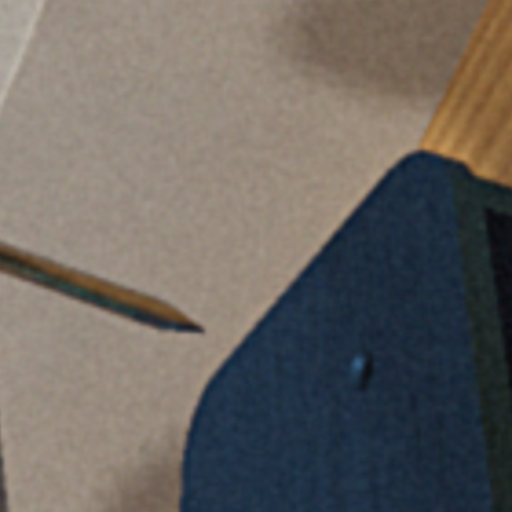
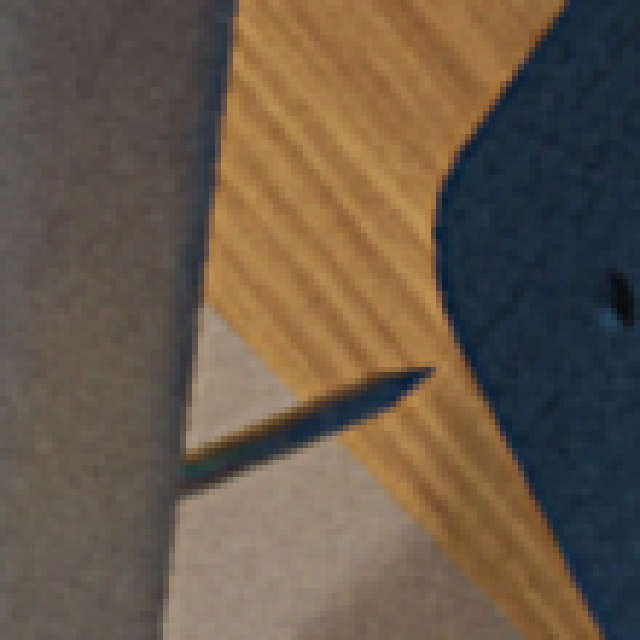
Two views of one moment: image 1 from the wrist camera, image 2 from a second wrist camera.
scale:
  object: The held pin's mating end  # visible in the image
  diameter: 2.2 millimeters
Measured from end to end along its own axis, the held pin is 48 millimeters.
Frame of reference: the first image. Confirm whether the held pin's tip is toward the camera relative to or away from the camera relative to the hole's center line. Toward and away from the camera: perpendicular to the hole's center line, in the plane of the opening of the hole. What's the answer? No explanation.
Toward

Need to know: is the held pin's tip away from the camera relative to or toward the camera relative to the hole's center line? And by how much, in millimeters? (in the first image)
Toward, 1 mm

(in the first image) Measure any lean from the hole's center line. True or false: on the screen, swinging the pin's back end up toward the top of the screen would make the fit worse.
True

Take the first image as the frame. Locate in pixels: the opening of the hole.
(361, 371)

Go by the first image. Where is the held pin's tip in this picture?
(204, 331)

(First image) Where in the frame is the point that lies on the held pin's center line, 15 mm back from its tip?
(16, 262)

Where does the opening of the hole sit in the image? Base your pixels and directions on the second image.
(616, 304)

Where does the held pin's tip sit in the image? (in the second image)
(434, 368)

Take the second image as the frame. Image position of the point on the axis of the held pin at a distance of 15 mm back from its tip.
(197, 471)

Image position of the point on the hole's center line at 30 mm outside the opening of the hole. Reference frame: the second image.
(162, 517)

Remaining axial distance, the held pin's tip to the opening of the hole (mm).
13 mm

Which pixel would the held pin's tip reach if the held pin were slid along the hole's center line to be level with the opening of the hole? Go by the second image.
(626, 279)

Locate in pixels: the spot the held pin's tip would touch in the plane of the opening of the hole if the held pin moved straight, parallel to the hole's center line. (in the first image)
(367, 386)
